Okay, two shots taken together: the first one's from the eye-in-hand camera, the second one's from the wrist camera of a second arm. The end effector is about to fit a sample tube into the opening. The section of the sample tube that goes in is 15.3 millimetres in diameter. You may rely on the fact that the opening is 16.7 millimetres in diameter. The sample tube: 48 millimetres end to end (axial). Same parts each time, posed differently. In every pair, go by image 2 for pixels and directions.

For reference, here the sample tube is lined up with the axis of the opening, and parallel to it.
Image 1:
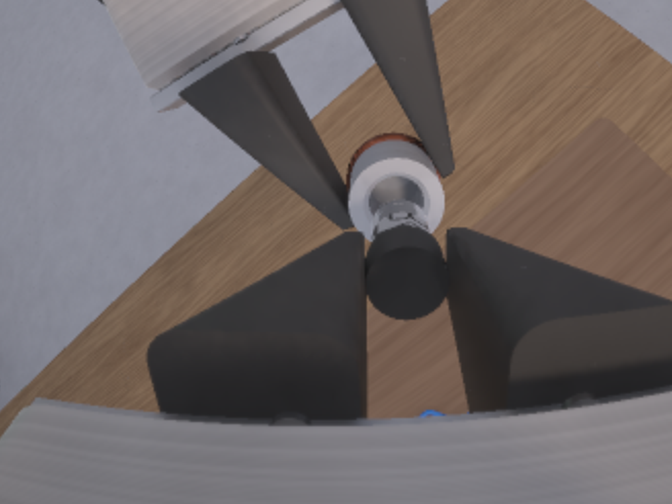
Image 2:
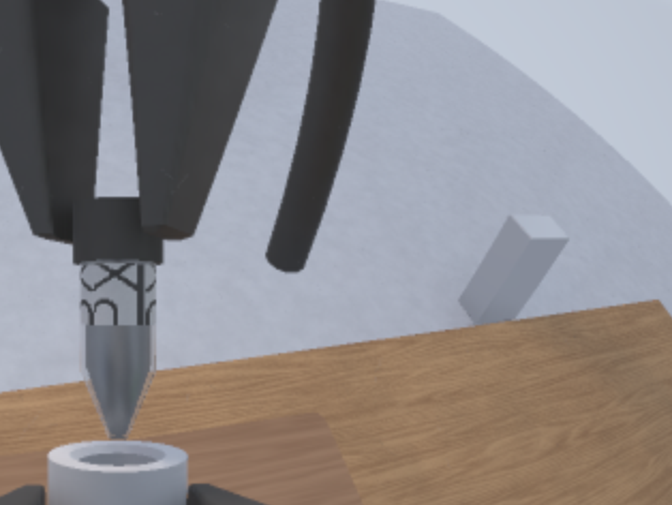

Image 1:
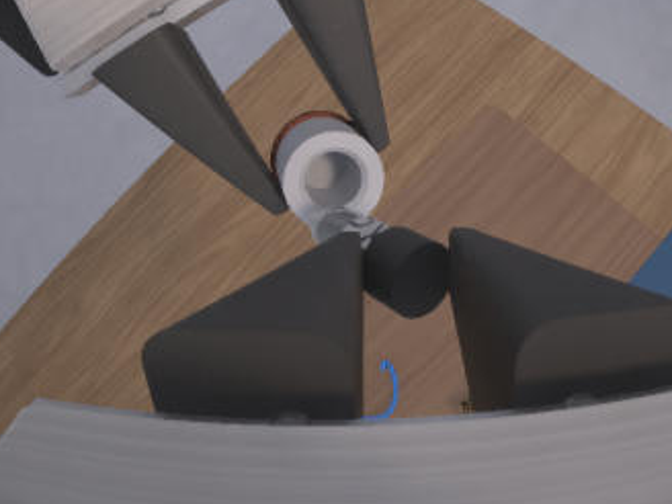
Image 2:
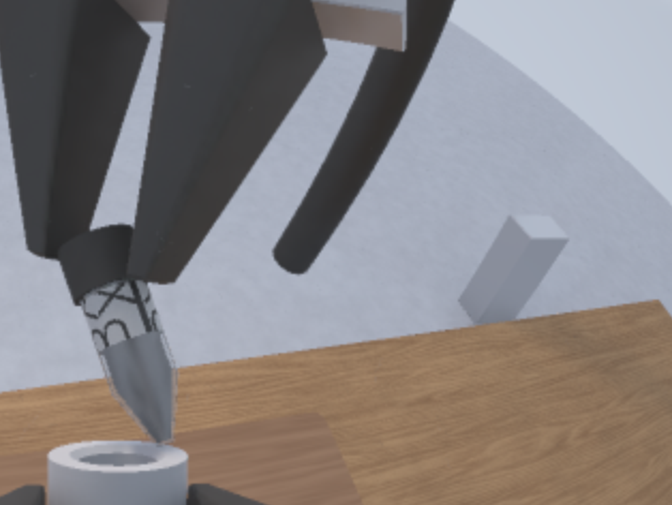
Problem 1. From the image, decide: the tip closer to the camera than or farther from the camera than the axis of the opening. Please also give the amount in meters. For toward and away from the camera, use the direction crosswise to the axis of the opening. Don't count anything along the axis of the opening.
farther, 0.0064 m
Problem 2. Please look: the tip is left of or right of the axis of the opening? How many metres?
right, 0.0100 m
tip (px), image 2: [165, 444]

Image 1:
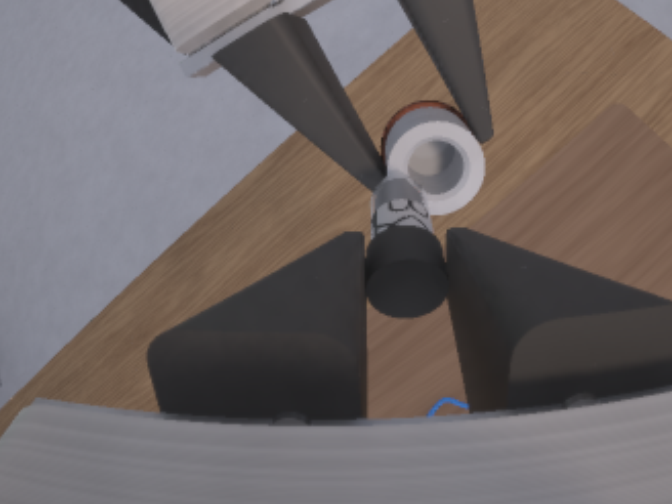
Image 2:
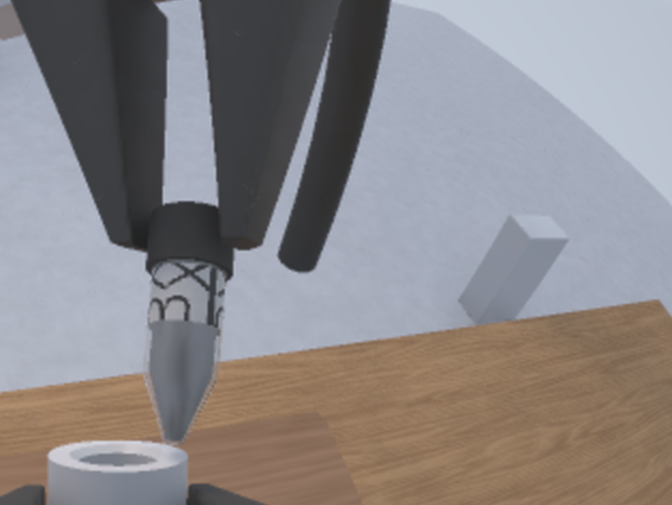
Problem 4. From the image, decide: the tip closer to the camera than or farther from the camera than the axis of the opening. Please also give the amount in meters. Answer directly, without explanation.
closer, 0.0045 m
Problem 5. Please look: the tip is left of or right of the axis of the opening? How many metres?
right, 0.0112 m
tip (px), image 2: [173, 444]

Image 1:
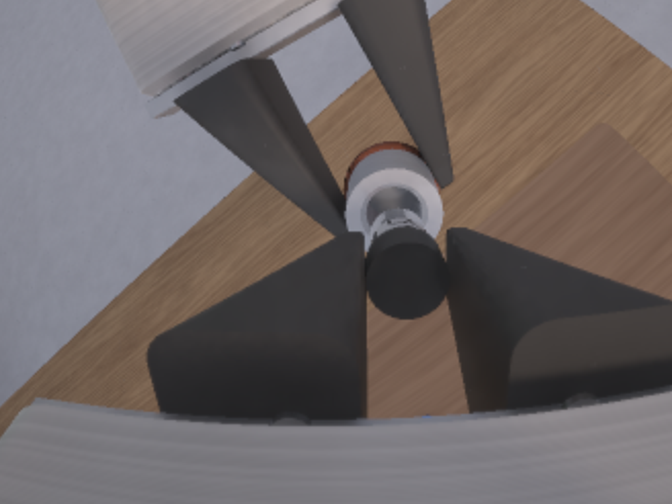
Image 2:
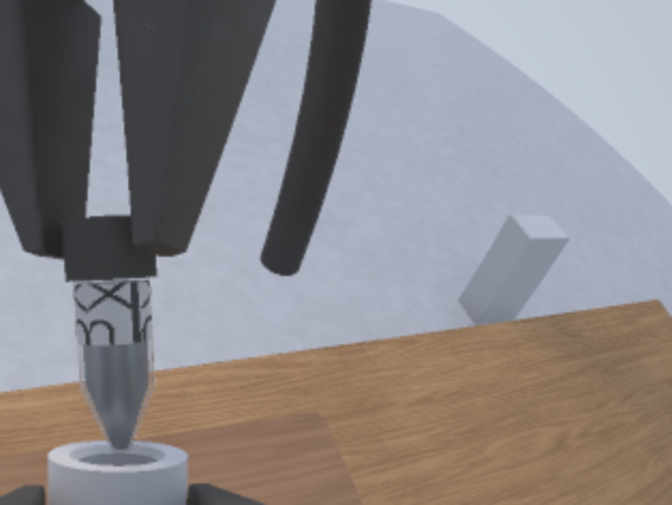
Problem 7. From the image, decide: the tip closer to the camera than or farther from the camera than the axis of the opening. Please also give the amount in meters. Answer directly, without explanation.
farther, 0.0017 m
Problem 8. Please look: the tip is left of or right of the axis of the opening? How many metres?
right, 0.0006 m
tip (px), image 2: [120, 450]
